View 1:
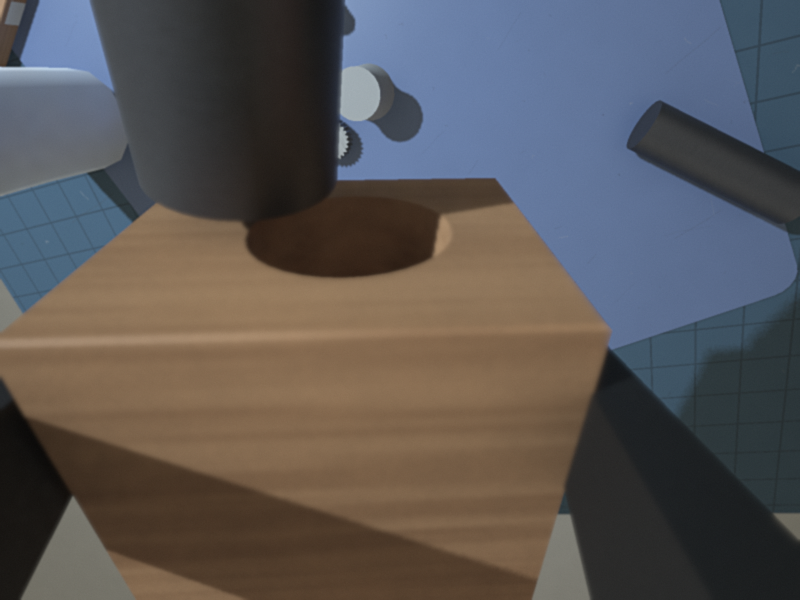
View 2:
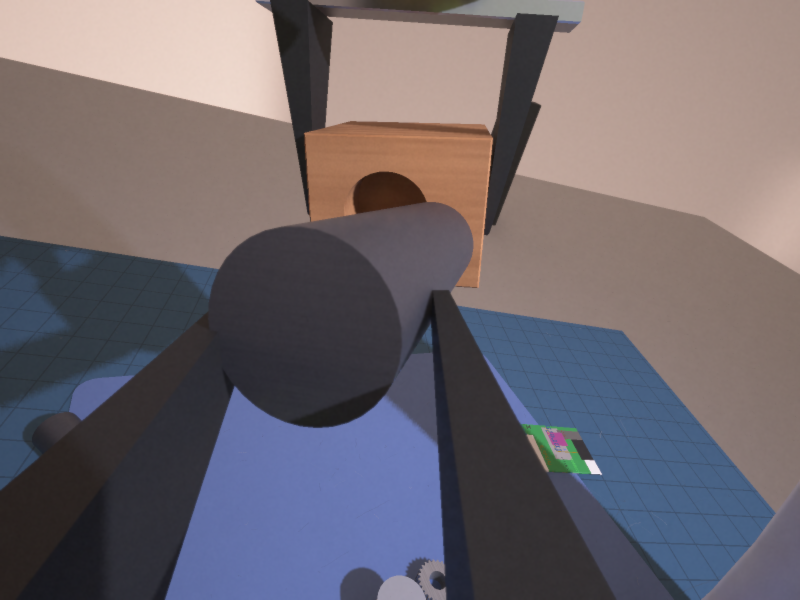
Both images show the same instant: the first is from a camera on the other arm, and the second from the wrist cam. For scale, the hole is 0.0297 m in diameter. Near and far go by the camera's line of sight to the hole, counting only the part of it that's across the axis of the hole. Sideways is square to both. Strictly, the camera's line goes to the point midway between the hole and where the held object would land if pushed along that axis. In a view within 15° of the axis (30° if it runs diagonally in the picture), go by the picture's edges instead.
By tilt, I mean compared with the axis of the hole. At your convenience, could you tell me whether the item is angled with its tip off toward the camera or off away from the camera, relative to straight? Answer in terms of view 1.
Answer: Away
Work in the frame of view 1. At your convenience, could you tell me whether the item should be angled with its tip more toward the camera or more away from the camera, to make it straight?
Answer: Toward
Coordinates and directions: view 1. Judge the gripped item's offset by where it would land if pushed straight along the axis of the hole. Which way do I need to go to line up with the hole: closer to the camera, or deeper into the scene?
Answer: Closer to the camera.
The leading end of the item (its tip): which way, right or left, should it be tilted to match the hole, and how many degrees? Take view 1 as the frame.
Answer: Right, 5°
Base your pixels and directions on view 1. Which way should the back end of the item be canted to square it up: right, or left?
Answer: It should be canted left.
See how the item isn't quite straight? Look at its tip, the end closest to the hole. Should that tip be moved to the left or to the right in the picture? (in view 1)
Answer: Right
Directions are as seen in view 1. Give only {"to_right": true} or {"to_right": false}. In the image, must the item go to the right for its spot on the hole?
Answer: {"to_right": true}
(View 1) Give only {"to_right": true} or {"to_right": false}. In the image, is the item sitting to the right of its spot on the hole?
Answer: {"to_right": false}
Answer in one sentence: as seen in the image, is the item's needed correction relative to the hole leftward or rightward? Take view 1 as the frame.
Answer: Its needed correction is rightward.
